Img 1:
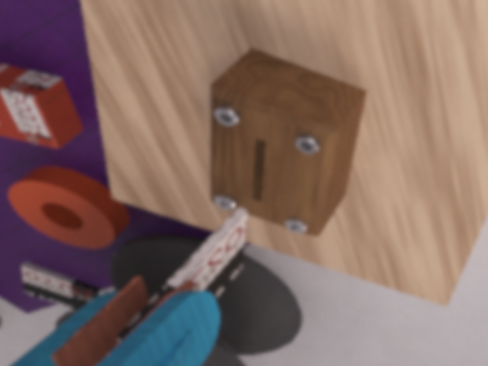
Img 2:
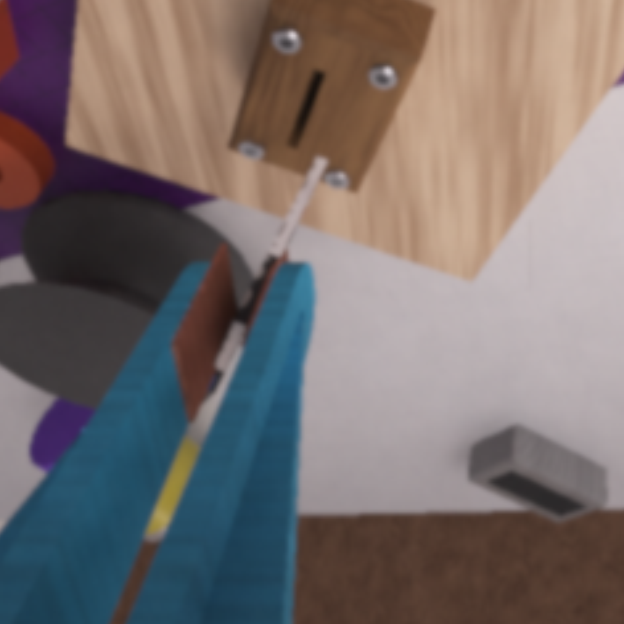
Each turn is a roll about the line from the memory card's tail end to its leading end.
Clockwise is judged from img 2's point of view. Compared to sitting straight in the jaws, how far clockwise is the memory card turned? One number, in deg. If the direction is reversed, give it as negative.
24.9
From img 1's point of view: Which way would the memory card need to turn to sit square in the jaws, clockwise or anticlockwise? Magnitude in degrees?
Anticlockwise, 24.9 degrees
